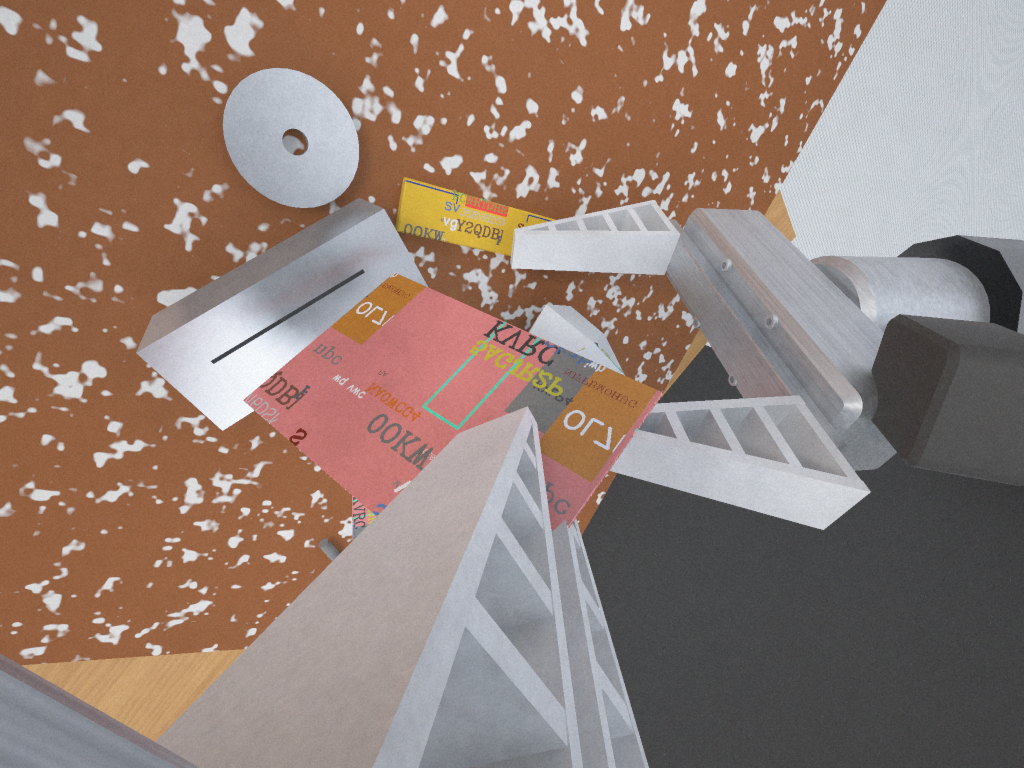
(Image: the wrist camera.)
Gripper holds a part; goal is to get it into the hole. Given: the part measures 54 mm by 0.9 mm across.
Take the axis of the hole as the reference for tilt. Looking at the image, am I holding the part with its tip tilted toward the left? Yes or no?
Yes
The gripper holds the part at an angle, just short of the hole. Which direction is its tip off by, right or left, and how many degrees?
Left, 21 degrees
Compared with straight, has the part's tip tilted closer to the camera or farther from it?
Closer to the camera.
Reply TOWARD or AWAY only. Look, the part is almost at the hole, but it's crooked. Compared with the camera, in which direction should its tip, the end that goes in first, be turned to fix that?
AWAY
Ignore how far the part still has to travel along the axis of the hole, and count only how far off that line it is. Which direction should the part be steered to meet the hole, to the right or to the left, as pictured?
It should be steered to the left.
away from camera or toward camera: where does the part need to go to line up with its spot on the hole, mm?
away from camera, 1 mm
